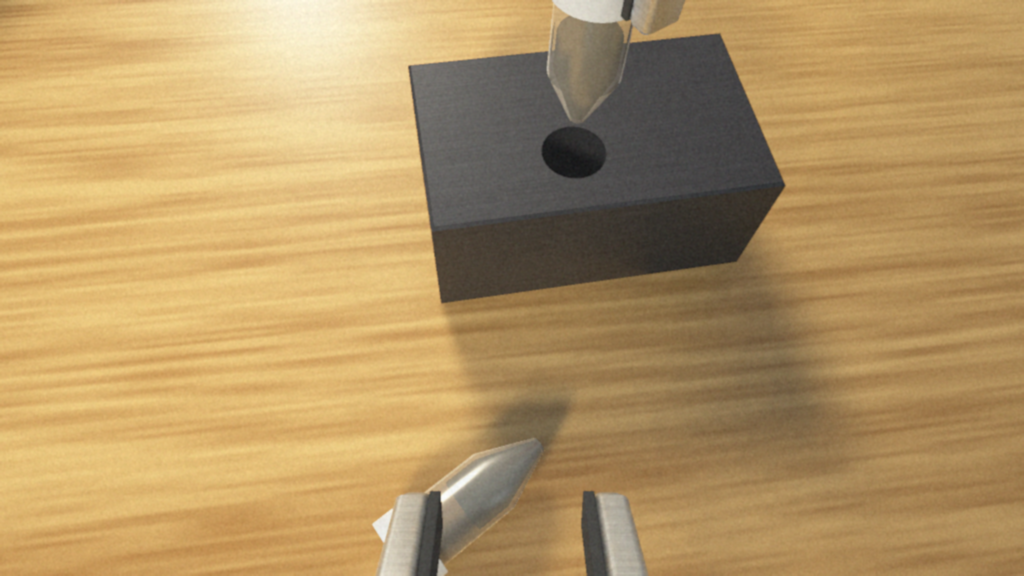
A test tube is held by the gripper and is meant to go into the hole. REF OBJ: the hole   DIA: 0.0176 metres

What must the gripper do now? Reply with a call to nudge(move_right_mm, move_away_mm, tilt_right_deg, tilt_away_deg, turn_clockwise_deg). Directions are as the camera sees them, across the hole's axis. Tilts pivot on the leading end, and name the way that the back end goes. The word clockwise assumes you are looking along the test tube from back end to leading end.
nudge(0.7, 4.4, 0, 0, 0)
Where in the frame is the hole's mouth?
(573, 152)
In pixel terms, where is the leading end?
(577, 116)
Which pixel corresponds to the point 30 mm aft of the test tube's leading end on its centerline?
(593, 15)
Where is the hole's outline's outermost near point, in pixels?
(569, 178)
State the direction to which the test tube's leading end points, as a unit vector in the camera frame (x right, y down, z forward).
[-0.03, 0.47, 0.88]
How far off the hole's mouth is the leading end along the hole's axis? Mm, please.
18.7 mm
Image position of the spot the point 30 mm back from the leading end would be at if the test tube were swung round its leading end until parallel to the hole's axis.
(594, 16)
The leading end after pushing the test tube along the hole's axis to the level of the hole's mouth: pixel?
(569, 164)
